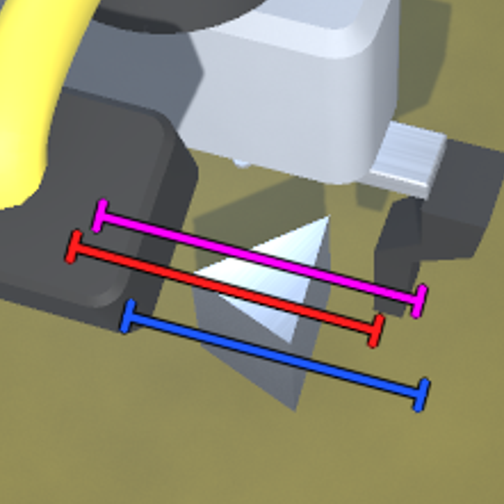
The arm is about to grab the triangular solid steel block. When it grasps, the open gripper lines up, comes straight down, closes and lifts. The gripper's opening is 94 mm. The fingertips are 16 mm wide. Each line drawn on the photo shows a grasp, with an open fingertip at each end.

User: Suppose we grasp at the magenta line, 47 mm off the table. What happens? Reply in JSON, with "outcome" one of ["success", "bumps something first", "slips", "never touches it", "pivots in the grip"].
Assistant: {"outcome": "never touches it"}
